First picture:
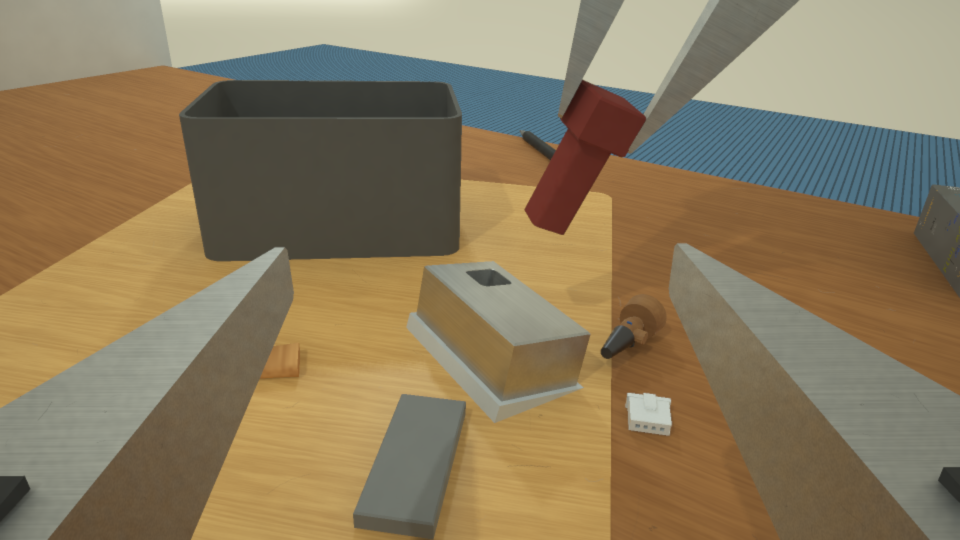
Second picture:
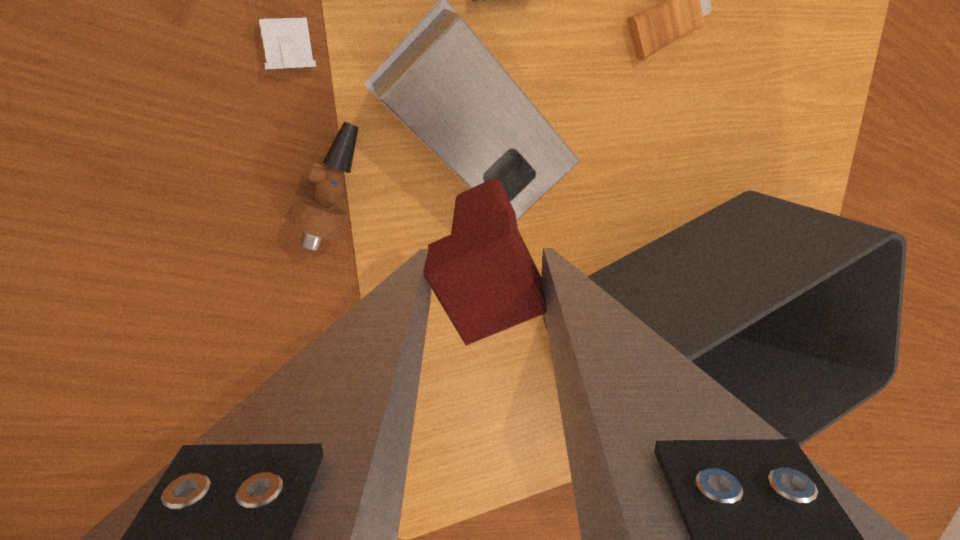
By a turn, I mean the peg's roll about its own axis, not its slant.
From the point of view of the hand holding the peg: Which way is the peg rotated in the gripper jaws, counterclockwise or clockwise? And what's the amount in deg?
Counterclockwise, 25°
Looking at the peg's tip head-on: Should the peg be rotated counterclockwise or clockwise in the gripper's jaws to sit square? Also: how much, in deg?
Counterclockwise, 25°
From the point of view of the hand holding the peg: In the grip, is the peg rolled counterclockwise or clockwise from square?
Counterclockwise
